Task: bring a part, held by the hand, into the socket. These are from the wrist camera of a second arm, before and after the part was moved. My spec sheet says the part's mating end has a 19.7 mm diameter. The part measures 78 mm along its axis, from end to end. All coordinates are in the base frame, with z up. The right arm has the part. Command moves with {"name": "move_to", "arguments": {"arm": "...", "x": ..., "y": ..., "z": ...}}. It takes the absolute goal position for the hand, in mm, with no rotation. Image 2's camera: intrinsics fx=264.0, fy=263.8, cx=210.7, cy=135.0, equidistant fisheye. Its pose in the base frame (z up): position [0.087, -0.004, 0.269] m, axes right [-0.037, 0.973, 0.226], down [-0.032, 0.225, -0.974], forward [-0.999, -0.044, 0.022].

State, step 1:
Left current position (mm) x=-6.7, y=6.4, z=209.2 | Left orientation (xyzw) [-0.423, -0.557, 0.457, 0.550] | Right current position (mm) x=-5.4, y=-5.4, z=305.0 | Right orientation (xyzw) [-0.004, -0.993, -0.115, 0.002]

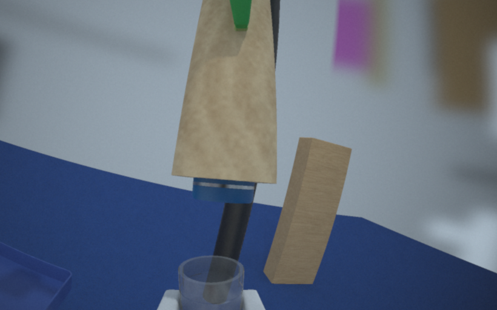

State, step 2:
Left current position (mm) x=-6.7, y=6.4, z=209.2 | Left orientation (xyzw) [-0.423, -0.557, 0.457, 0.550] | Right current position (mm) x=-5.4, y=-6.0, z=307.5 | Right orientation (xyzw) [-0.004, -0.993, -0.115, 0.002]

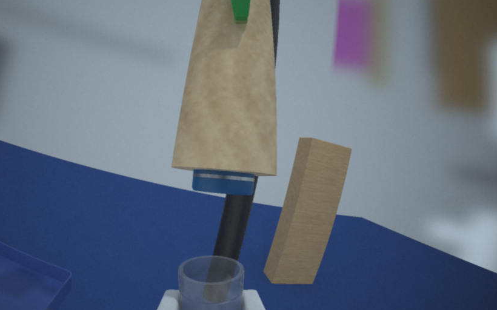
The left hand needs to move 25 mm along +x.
{"name": "move_to", "arguments": {"arm": "left", "x": 18.3, "y": 6.4, "z": 209.2}}

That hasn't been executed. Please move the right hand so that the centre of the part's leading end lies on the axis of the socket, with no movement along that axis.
{"name": "move_to", "arguments": {"arm": "right", "x": -10.3, "y": -9.6, "z": 306.7}}
